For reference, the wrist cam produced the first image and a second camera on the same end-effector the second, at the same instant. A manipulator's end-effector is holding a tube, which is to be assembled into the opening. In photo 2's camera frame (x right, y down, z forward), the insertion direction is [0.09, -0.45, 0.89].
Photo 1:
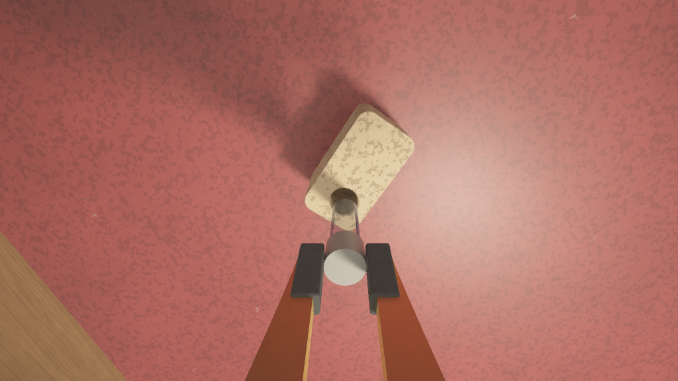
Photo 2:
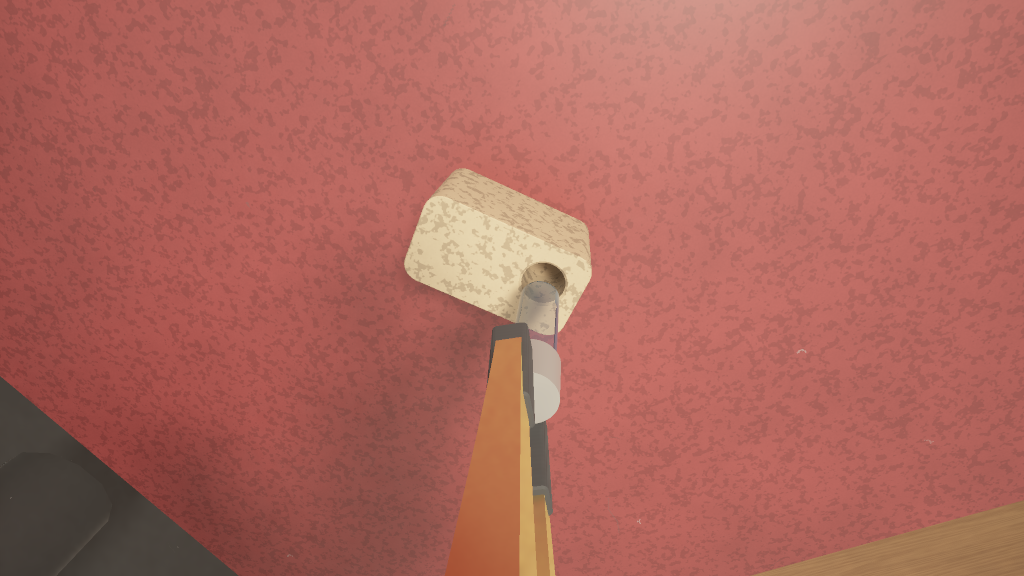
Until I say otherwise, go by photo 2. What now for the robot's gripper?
It's lined up and straight, so push it straight in.
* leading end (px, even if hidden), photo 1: (344, 209)
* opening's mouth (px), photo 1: (343, 201)
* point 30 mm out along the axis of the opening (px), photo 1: (343, 225)
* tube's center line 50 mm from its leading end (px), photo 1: (345, 261)
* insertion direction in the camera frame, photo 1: [0.00, -0.35, 0.94]
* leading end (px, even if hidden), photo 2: (539, 297)
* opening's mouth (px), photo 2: (543, 284)
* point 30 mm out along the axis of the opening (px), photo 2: (538, 326)
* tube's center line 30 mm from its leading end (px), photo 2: (534, 345)
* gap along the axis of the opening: 11.8 mm
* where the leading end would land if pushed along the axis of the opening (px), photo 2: (541, 282)
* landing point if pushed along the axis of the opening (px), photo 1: (344, 201)
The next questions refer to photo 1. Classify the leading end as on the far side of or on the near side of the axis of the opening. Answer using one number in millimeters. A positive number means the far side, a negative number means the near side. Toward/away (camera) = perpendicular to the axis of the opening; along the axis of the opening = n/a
-0.4
